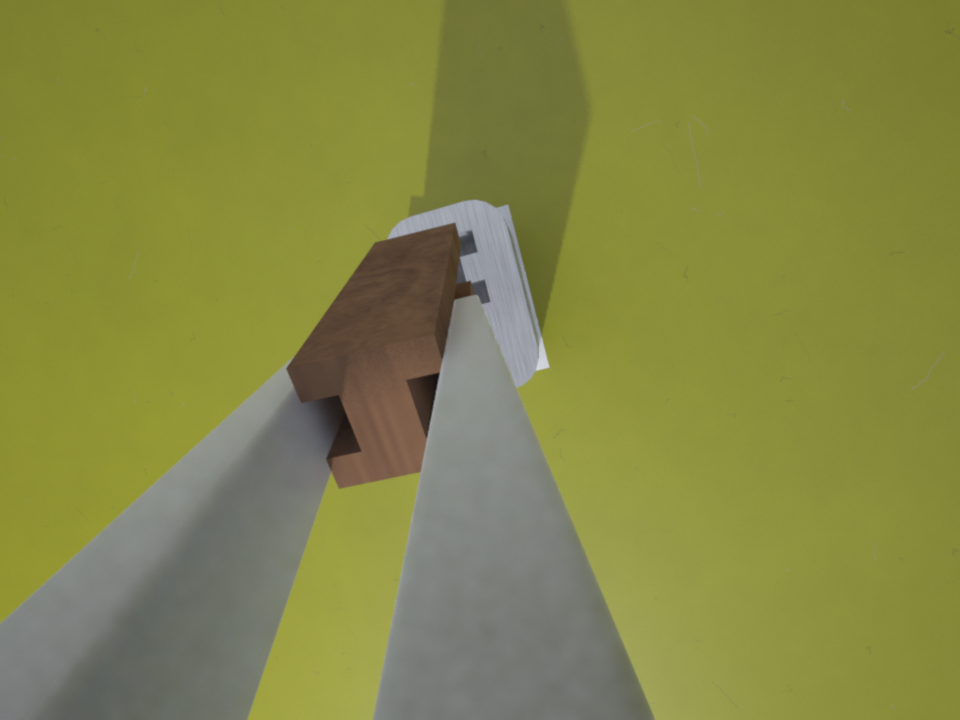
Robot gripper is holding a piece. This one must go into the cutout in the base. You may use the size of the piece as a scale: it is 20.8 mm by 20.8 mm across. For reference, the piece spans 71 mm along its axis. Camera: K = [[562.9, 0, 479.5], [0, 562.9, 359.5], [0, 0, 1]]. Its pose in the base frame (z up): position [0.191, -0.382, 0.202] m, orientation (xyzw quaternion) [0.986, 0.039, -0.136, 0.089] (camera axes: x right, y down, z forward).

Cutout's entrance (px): (445, 275)
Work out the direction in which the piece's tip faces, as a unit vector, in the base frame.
[-0.28, 0.25, -0.93]
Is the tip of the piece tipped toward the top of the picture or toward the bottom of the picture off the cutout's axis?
Up
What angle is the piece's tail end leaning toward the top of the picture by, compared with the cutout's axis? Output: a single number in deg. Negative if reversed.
-18.1
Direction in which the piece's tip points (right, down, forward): [0.00, -0.43, 0.90]
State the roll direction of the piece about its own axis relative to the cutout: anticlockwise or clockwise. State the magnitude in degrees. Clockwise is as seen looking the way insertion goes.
Clockwise, 1.9°
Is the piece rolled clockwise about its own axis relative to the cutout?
Yes
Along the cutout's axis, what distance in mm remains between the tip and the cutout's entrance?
Can't tell exactly when looking along the axis: about 11 to 29 mm. A look from the side would settle it.
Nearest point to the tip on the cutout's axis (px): (428, 273)
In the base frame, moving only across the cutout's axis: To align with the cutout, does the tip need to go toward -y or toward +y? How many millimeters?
-y, 0.2 mm
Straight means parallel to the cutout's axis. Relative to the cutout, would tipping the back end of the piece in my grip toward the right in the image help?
No
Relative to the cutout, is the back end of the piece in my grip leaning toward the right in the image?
Yes
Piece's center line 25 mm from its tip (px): (416, 305)
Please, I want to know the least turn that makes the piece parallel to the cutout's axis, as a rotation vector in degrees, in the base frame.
[-17, -7, 3]
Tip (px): (426, 272)
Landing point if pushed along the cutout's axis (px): (444, 274)
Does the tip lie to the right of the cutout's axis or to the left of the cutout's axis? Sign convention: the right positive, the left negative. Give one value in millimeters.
-0.5
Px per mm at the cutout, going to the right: 3.3
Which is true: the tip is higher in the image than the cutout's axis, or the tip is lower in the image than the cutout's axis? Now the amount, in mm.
Higher, 0.3 mm
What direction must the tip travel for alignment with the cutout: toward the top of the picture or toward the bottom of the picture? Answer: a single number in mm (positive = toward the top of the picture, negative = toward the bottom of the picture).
-0.3
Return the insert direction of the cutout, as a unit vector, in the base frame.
[-0.17, -0.06, -0.98]
